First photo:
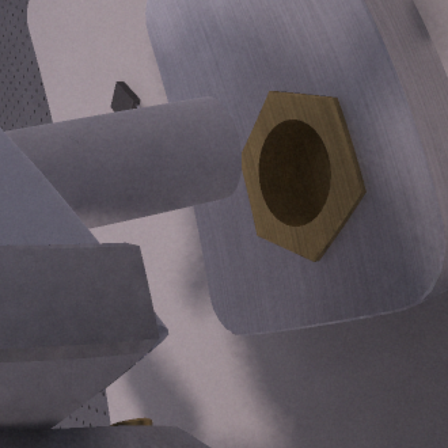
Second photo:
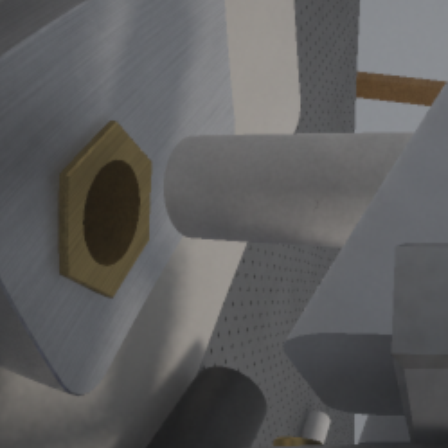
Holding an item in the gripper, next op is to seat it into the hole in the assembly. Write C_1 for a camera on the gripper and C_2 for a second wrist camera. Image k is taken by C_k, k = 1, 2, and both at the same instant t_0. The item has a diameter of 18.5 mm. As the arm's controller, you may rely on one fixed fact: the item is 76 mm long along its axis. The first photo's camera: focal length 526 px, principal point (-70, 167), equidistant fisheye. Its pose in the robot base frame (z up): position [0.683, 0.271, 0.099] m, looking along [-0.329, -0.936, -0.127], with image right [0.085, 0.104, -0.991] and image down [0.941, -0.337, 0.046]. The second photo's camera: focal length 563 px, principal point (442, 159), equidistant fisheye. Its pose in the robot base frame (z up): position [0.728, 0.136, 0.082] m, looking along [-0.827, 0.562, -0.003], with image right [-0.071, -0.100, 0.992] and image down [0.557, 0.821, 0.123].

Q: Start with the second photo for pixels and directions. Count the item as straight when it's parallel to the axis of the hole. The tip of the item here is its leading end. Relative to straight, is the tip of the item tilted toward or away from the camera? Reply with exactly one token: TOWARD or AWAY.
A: AWAY
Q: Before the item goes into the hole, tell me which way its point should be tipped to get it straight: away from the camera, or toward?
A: Toward
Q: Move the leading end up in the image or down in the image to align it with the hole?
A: Down
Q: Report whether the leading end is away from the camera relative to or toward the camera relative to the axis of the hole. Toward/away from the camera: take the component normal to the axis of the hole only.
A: Away
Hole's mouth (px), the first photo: (292, 173)
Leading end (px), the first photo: (214, 147)
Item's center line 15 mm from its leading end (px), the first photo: (141, 162)
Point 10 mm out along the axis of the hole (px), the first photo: (255, 176)
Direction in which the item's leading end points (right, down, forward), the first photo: [0.98, -0.18, -0.03]
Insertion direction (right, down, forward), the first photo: [0.99, -0.05, 0.13]
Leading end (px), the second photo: (194, 186)
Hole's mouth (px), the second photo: (113, 213)
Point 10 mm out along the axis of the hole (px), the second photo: (158, 221)
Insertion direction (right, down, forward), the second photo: [-0.99, -0.12, 0.00]
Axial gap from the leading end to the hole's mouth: 15 mm
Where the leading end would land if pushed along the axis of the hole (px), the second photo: (126, 175)
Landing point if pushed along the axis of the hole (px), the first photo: (271, 145)
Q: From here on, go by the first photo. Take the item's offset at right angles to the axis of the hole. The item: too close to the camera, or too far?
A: Too far
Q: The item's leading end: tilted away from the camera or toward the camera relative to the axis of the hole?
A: Toward
